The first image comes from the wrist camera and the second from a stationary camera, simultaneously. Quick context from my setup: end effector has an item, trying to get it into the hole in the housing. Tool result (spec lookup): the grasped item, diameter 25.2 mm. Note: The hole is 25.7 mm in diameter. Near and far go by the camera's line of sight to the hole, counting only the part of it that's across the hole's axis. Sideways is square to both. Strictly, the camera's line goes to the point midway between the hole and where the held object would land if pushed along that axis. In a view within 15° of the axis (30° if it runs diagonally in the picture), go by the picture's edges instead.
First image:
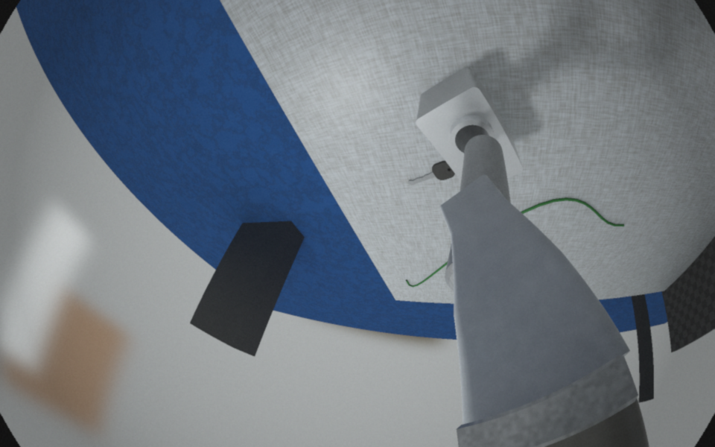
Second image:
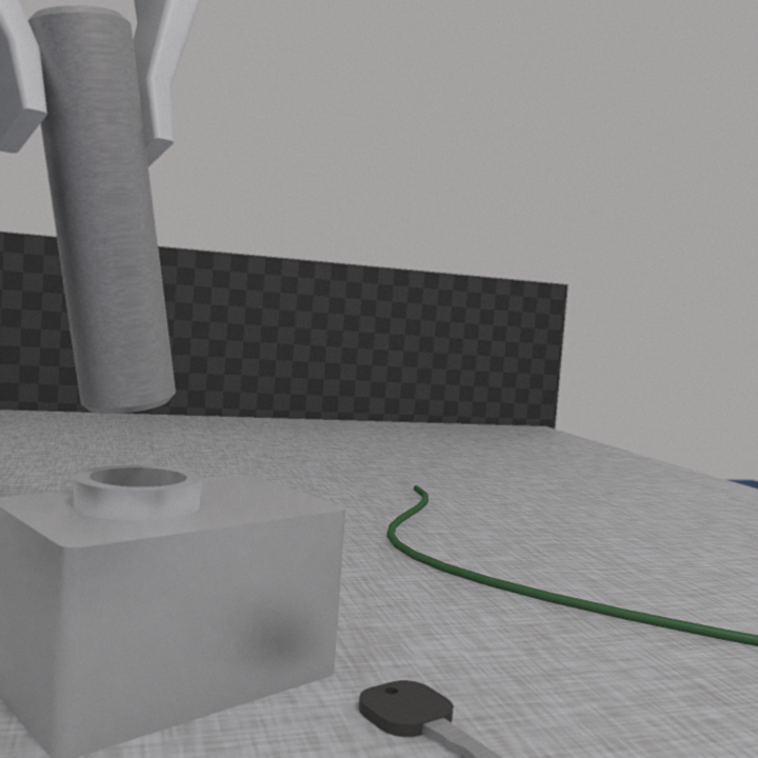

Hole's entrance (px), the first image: (472, 140)
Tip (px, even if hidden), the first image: (483, 151)
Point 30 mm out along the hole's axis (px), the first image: (476, 166)
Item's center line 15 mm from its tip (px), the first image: (484, 162)
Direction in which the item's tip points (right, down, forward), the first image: [0.39, -0.66, 0.65]
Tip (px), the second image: (129, 404)
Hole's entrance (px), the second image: (139, 476)
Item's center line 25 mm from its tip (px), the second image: (118, 314)
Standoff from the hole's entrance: 19.2 mm
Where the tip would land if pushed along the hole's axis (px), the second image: (126, 472)
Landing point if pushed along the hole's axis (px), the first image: (480, 136)
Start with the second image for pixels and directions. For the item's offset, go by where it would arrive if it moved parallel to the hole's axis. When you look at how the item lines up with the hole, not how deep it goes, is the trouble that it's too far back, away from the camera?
Yes
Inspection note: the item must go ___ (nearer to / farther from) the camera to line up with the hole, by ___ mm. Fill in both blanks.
Nearer to, 5.9 mm
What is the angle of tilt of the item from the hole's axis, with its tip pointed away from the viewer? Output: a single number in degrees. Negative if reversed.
5
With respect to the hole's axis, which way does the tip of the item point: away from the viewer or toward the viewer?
Away
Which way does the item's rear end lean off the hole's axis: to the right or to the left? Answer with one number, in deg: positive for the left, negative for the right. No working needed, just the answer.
10
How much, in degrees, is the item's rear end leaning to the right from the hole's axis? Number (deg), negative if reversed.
-10
